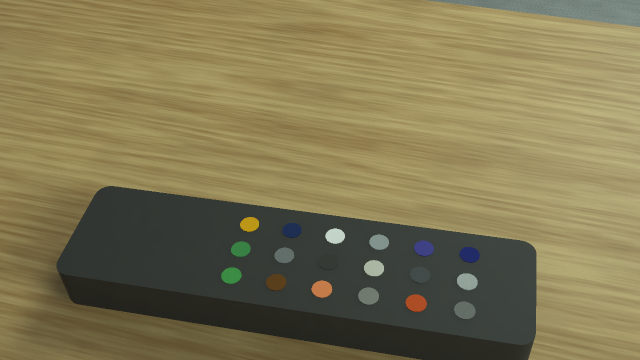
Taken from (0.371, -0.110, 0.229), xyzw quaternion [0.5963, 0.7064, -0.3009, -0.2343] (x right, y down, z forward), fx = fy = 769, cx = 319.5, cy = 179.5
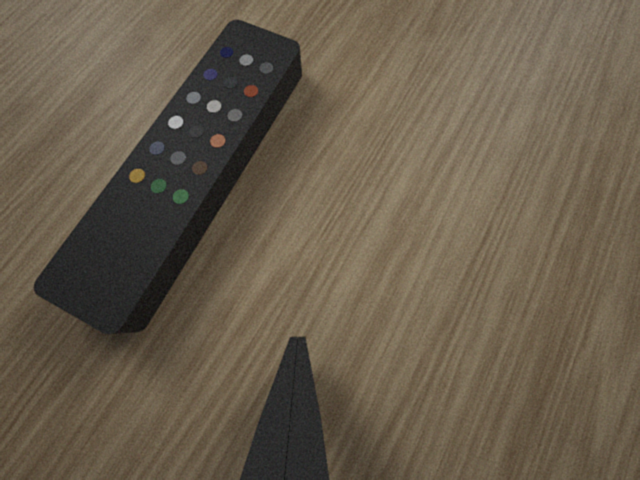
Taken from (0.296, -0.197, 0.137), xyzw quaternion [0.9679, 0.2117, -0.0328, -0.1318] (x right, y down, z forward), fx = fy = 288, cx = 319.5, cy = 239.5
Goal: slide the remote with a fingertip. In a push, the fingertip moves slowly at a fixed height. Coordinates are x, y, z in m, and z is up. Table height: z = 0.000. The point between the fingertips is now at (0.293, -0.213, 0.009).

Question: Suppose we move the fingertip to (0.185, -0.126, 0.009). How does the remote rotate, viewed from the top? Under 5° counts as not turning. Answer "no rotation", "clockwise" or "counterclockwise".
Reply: counterclockwise

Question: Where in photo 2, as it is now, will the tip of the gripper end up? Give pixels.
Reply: (188, 105)

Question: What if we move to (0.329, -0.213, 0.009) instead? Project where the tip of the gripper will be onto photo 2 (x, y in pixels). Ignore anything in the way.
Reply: (379, 391)

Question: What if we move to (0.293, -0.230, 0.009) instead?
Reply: (280, 392)

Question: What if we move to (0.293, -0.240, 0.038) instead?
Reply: (251, 448)

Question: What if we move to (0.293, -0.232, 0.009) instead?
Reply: (277, 398)
